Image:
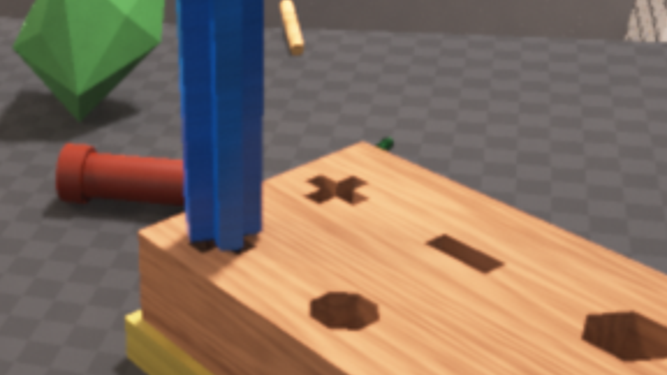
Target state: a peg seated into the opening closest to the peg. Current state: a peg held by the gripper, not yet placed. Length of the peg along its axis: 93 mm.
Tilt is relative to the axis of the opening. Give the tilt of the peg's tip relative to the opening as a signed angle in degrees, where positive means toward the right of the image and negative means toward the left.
+2°
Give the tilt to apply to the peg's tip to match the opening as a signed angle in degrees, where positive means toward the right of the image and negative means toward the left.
-2°
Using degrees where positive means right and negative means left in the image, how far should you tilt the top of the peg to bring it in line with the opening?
2°
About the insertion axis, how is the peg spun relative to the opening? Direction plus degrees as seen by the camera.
CW 28°
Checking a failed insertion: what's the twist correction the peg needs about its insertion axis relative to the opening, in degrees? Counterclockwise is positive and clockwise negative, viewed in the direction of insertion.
28°
